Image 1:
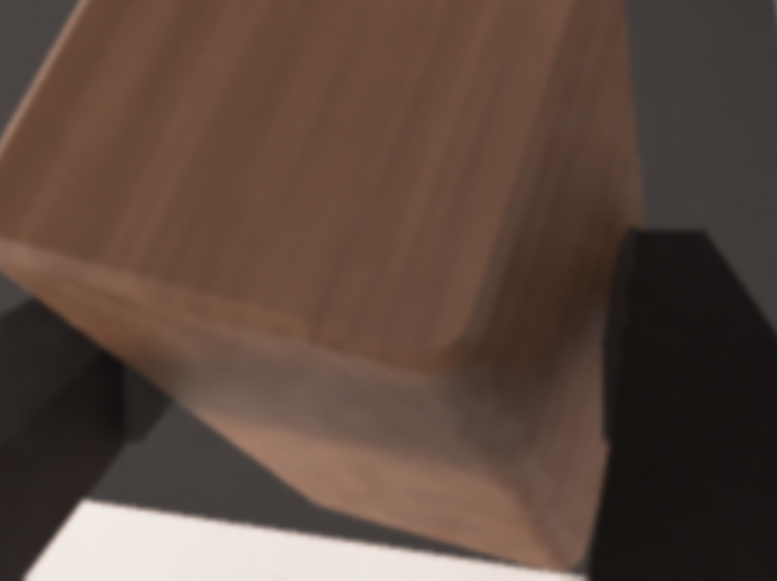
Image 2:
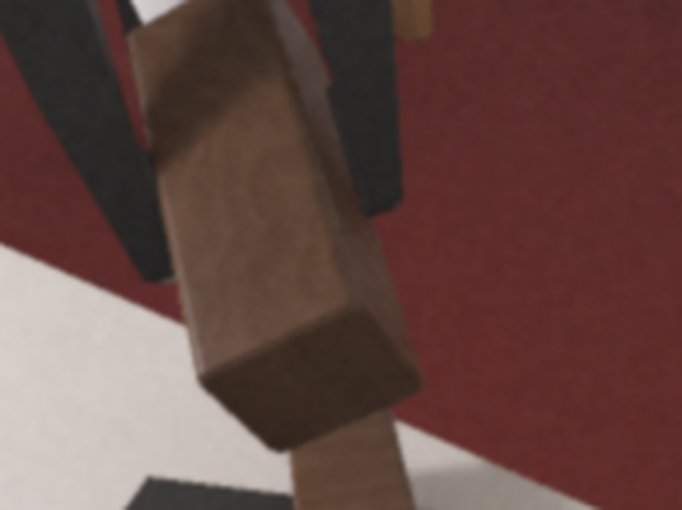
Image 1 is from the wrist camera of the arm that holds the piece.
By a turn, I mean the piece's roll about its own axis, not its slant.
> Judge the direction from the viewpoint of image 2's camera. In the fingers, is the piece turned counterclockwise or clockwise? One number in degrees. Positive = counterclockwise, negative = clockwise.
14

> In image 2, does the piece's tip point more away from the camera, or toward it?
Toward

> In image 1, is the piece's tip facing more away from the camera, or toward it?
Away

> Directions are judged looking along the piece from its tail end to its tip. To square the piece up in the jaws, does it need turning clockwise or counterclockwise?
Counterclockwise
